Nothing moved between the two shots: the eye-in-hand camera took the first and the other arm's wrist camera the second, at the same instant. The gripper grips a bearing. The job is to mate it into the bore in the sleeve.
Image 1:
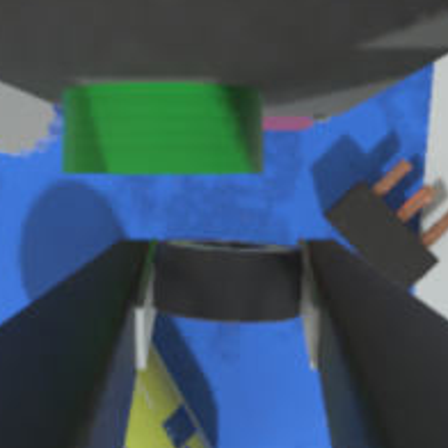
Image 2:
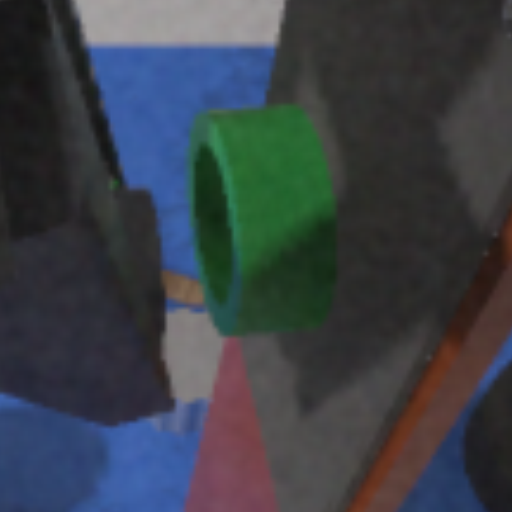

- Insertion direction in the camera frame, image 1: [0.00, -0.99, 0.10]
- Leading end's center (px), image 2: [152, 272]
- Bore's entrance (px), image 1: [163, 173]
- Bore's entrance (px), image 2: [212, 224]
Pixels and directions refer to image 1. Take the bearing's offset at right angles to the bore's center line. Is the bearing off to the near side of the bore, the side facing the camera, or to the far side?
near
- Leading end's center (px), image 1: [229, 245]
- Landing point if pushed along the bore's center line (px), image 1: [229, 173]
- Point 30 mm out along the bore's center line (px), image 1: [161, 369]
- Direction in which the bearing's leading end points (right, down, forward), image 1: [0.05, -0.99, 0.10]
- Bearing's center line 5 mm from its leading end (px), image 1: [227, 279]
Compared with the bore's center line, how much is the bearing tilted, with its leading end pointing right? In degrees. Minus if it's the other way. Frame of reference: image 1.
+3
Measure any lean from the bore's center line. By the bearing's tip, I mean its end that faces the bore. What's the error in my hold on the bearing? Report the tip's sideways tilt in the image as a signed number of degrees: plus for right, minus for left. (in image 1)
3°
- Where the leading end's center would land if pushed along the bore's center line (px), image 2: [233, 264]
